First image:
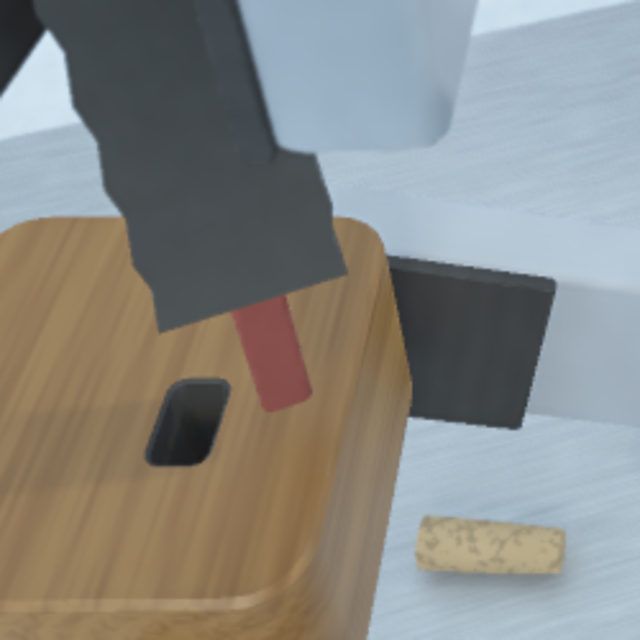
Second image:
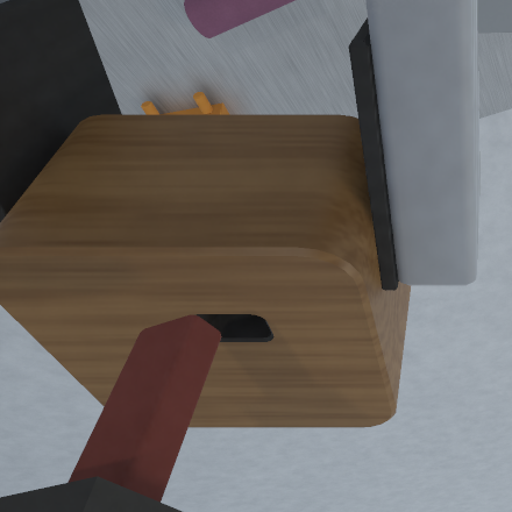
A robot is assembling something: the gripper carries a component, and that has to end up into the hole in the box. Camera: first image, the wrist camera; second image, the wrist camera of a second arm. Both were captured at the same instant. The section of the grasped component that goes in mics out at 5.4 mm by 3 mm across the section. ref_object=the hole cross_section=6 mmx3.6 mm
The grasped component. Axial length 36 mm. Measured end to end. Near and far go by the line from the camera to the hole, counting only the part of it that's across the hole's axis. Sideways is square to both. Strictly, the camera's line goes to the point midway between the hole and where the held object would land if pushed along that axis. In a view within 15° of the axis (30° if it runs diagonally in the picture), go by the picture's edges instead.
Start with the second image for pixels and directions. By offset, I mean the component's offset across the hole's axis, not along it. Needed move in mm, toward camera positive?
-5.9 mm
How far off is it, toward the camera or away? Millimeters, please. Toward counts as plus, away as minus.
+5.9 mm
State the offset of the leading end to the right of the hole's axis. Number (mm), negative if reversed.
-3.3
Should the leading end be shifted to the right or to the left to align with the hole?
right
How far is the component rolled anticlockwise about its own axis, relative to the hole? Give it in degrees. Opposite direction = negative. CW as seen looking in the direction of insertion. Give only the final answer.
24
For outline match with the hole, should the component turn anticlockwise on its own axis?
no
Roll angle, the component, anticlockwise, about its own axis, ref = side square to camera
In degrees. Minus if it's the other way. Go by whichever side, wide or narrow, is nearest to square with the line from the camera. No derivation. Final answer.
-34
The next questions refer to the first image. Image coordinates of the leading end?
(281, 374)
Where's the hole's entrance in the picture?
(188, 421)
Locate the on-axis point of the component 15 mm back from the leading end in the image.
(229, 203)
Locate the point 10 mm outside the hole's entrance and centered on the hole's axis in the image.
(149, 320)
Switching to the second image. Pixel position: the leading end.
(182, 332)
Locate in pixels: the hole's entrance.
(231, 328)
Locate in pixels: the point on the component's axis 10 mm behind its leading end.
(122, 473)
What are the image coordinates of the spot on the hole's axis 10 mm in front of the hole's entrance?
(191, 442)
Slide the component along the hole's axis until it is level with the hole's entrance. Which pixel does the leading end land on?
(204, 279)
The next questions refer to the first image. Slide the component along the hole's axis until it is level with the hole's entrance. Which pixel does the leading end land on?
(295, 421)
